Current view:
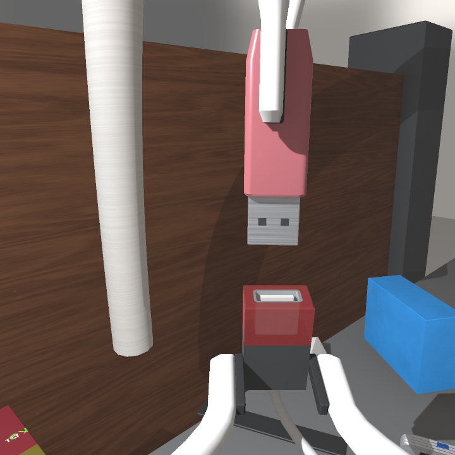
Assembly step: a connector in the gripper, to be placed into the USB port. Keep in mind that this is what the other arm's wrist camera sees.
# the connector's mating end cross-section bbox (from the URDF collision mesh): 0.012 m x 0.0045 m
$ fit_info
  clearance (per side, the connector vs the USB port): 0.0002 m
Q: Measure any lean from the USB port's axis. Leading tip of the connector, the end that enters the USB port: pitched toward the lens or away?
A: Toward the lens

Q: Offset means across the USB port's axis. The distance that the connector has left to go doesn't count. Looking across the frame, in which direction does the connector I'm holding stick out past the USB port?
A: To the left.

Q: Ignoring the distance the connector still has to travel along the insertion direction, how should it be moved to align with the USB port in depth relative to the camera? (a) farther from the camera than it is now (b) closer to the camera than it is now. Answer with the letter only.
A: a

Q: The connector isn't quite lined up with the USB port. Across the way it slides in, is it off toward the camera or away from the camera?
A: toward
